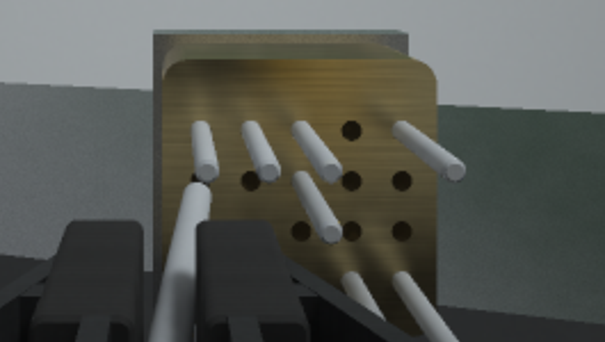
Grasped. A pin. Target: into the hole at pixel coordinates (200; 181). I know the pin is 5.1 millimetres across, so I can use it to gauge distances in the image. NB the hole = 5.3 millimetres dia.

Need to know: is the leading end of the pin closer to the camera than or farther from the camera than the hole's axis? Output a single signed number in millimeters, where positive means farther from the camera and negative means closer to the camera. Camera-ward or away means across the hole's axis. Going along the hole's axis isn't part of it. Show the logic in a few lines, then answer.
Leading end at (197, 194), hole at (200, 181)
Gap along the axis ≈ 53.8 mm
Pushed straight in, it lands at (189, 123)
Its miss has a component of 58.8 px closer to the camera
Scale that way ≈ 3.9 px/mm
Offset = 58.8 / 3.9 = 15.1 mm
Answer: -15.1
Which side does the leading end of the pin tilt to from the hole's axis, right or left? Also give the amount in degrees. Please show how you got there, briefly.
Leading end at (197, 194)
30 mm back along its center line: (183, 267)
If it were straight, that would be at (206, 268)
The difference has a component of 21.9 px left
At about 7.16 px/mm, that's 21.9 / 7.16 = 3.1 mm
Its rear end leans asin(3.1 / 30) = 6° that way, so its leading end points right
Answer: Right, 6°
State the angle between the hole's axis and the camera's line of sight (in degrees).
18°
